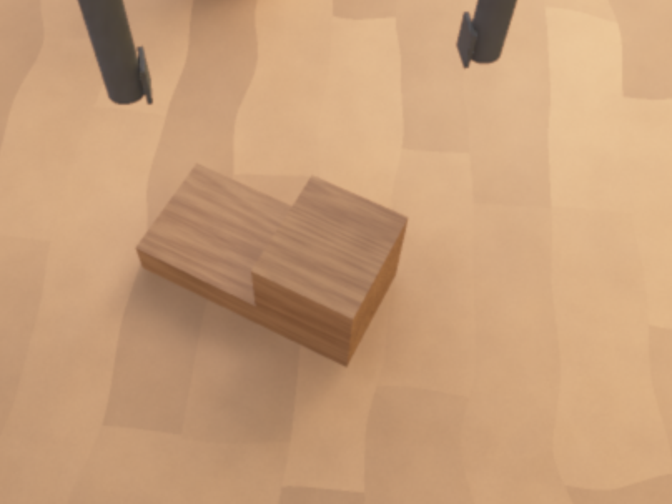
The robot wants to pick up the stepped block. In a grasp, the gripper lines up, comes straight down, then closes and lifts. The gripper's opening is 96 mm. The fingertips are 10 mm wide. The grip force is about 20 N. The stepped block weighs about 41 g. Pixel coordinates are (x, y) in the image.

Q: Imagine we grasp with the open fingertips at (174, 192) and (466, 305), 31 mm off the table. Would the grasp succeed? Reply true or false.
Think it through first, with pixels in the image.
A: Way in: clear.
The fingers overlap it by 6 mm from their tips.
Width at the pads: 32 mm
Once gripped, the pads press on it head-on.
Weight: about 41 g
Center of mass: (293, 261), 13 mm horizontally from the middle of where it's gripped
The pads can hold that.
Answer: true
